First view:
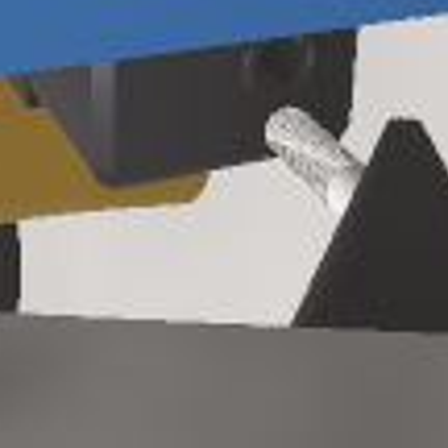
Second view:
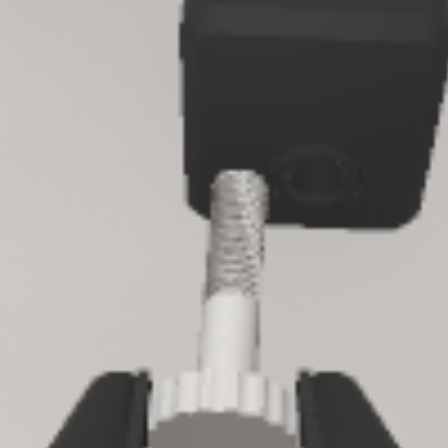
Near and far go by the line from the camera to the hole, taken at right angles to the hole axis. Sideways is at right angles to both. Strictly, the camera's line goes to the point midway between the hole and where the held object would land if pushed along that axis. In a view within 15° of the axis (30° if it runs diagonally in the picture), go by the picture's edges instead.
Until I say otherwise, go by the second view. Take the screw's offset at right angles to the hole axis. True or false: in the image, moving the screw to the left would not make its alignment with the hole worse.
False
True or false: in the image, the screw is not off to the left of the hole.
False
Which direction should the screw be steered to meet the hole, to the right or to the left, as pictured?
It should be steered to the right.
